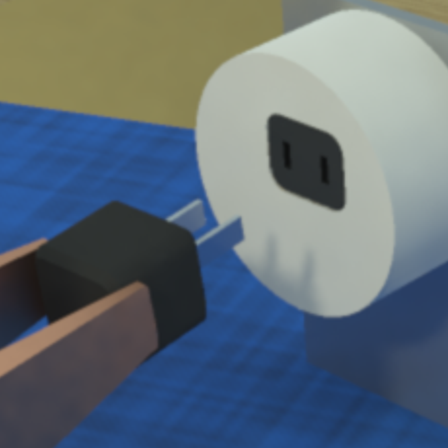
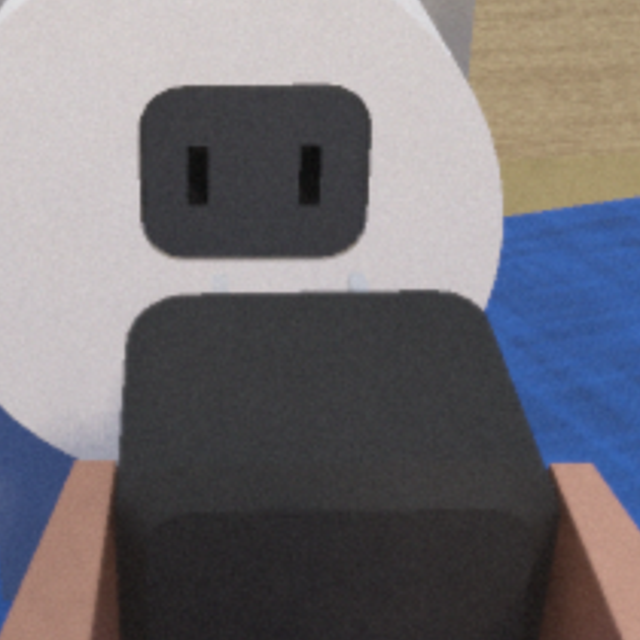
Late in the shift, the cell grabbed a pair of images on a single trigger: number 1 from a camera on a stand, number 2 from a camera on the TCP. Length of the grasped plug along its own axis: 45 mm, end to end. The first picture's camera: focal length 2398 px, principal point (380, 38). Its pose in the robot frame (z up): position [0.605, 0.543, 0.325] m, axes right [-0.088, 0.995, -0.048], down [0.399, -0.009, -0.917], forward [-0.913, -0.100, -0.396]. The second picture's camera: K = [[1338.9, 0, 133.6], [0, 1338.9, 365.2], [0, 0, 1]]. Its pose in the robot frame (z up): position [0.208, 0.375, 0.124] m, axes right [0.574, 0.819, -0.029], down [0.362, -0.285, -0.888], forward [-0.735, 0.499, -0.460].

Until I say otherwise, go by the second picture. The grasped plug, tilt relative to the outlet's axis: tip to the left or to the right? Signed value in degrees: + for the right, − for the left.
-1.3
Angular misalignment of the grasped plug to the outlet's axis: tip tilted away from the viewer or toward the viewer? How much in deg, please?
Toward, 5.5 degrees
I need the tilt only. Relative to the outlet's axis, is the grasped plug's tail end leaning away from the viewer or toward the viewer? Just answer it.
Away
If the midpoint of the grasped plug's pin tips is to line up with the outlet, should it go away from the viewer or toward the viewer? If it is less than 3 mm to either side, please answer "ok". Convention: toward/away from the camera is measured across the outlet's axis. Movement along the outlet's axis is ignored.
ok
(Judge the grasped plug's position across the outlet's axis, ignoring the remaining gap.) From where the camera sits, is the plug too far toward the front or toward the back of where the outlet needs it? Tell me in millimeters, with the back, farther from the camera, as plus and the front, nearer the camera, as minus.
+2.1 mm
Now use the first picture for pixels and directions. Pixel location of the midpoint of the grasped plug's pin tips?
(222, 218)
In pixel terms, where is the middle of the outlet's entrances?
(305, 162)
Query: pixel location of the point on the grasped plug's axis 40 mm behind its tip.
(94, 302)
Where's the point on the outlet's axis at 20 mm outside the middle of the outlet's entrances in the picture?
(244, 192)
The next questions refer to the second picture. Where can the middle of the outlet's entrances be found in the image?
(253, 175)
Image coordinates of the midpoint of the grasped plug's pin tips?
(286, 300)
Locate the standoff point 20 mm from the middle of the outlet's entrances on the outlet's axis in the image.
(257, 242)
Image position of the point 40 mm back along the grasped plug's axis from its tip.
(326, 589)
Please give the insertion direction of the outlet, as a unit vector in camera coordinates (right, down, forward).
[0.06, -0.46, 0.89]
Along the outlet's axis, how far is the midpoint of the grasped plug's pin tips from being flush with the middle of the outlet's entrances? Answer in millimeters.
29.8 mm
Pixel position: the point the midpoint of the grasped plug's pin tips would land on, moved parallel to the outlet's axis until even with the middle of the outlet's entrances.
(276, 191)
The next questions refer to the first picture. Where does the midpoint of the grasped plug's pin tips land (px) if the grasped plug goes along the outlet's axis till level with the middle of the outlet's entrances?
(313, 172)
